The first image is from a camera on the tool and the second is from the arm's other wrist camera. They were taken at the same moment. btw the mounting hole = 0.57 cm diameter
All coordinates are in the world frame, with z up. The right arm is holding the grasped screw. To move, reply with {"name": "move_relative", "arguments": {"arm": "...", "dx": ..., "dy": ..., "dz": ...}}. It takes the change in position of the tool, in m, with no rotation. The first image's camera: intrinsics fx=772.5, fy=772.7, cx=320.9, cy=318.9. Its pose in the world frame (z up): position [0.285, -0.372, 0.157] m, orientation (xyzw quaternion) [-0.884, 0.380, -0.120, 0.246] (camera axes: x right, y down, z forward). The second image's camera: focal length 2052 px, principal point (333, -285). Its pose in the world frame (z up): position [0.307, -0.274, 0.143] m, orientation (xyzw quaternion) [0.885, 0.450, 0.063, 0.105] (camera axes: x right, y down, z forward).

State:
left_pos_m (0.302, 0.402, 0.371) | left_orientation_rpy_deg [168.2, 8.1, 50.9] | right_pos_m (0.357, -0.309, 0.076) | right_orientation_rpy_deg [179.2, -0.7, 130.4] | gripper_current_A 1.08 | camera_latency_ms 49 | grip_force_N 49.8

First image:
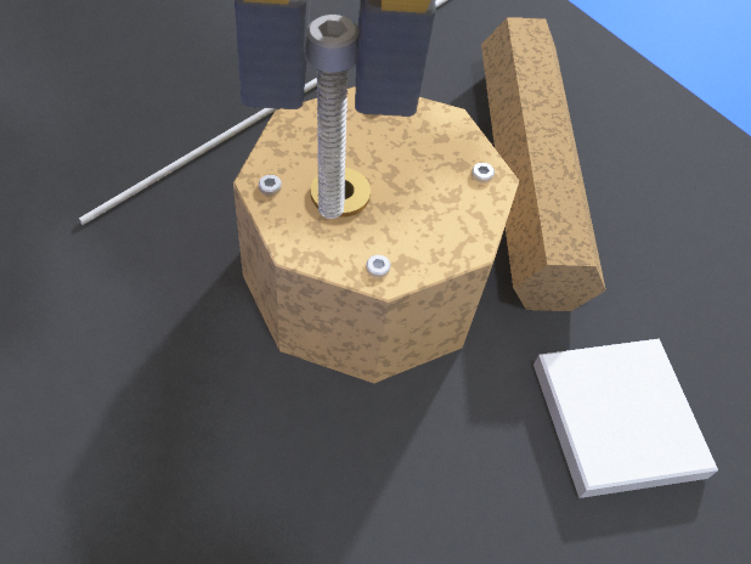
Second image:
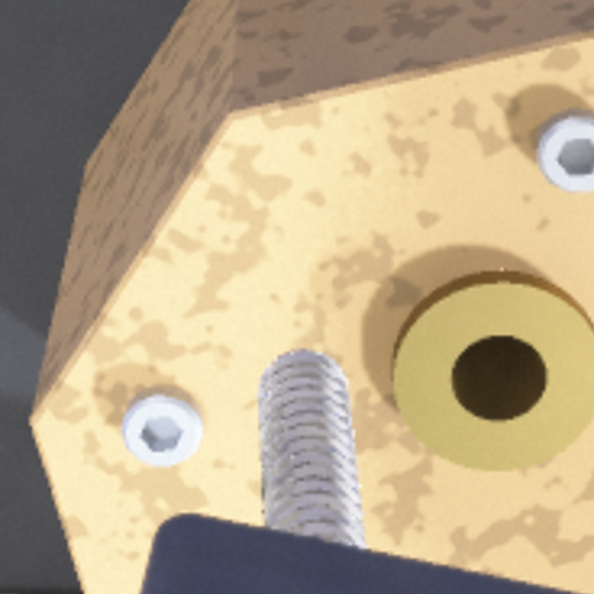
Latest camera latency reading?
49 ms
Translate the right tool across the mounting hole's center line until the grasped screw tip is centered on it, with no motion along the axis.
{"name": "move_relative", "arguments": {"arm": "right", "dx": 0.010, "dy": 0.007, "dz": 0.000}}
